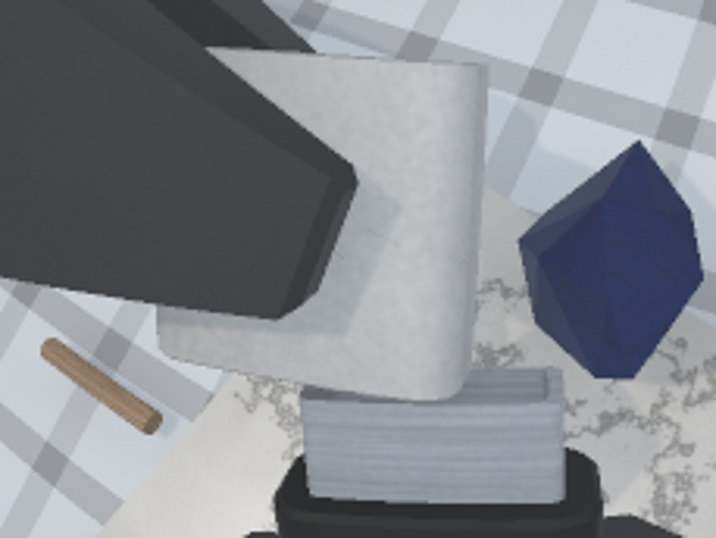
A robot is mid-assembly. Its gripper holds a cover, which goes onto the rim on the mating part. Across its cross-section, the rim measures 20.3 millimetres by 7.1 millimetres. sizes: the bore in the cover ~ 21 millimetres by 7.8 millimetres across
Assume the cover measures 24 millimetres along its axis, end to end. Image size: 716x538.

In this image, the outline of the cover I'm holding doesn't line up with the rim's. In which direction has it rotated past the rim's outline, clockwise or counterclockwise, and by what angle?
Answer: Clockwise, 4°.
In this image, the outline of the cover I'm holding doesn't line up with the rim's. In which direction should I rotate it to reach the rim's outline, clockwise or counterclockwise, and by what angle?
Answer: Counterclockwise, 4°.
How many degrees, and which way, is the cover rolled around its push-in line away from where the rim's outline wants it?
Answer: 4° clockwise.
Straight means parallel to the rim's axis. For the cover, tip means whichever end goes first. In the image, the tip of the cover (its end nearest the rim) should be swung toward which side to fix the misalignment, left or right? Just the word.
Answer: right
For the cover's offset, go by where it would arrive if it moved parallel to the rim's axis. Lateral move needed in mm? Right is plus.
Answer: 9.2 mm
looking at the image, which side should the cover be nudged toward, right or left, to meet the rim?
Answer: right
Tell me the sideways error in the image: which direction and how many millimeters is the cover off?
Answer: Left, 9.2 mm
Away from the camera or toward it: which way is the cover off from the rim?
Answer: away
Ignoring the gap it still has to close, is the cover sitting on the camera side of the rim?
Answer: No
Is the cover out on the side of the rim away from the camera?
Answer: Yes
